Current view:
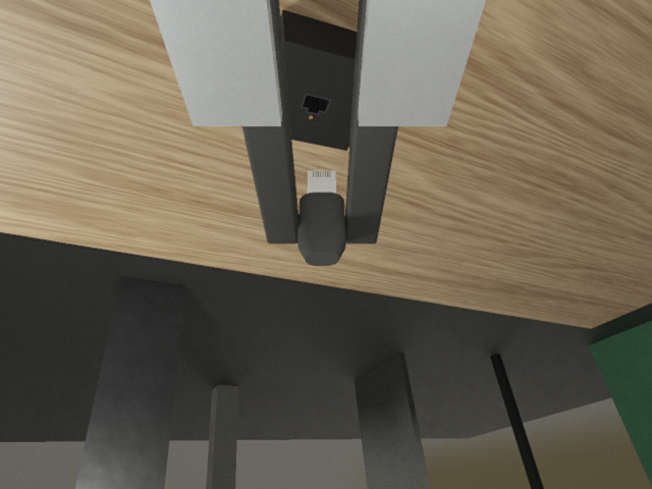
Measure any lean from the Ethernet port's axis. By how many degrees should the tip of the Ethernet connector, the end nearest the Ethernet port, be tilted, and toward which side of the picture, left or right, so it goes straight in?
4° to the left
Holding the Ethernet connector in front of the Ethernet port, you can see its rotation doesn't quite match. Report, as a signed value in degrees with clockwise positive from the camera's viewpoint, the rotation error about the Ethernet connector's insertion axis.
-19 degrees
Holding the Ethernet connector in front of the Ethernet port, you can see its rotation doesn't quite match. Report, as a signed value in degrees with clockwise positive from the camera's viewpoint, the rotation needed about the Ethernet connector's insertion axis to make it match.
+19 degrees
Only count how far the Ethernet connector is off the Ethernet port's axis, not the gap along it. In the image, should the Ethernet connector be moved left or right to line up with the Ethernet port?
Right
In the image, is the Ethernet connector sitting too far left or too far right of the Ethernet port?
Left
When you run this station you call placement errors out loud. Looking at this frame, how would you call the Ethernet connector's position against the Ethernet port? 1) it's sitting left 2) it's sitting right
1
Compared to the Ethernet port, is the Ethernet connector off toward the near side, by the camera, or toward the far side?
Toward the near side, 4 mm.
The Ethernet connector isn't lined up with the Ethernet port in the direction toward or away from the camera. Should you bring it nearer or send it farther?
Farther
